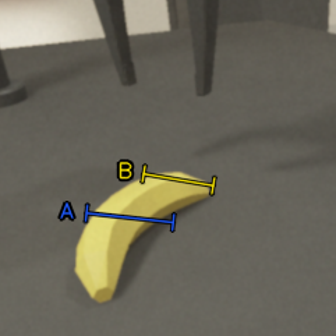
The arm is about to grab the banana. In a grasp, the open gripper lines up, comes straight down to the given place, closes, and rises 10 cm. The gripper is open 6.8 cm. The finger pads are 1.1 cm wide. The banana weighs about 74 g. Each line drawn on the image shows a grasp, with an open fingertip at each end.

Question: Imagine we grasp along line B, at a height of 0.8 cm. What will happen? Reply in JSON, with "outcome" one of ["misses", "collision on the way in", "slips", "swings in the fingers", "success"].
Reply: {"outcome": "slips"}
